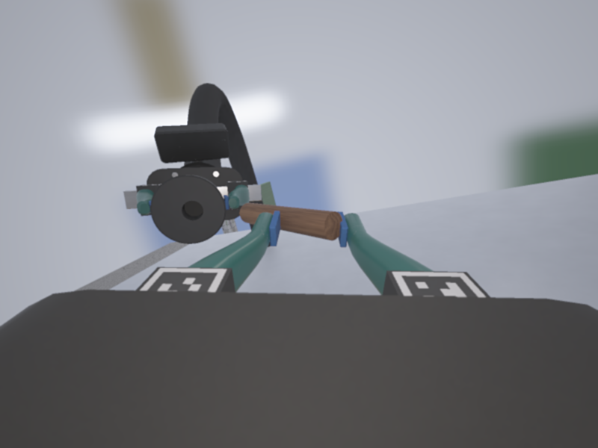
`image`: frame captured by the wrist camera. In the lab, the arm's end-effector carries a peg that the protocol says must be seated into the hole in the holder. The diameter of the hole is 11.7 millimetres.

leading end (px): (248, 213)
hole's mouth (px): (192, 210)
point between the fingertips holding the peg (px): (308, 219)
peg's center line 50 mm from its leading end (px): (316, 223)
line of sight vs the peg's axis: 32 degrees
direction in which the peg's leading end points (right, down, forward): [-0.68, -0.12, 0.72]
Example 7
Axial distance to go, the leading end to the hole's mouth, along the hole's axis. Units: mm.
Unclear when looking along the axis: about 15 to 32 mm. A look from the side would help.
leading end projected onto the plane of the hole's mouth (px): (244, 208)
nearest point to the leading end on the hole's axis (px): (189, 216)
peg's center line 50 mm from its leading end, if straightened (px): (267, 233)
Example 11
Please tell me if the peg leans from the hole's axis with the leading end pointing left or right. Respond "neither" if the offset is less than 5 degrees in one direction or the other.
left
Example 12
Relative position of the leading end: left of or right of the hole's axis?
right
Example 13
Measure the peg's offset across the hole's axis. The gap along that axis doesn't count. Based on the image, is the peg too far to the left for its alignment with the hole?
No
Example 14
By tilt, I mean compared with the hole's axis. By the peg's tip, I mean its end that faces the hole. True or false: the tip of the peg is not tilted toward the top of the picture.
True
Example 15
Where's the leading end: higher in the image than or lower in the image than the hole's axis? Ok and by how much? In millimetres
higher, 0.2 mm
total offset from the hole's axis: 29.7 mm
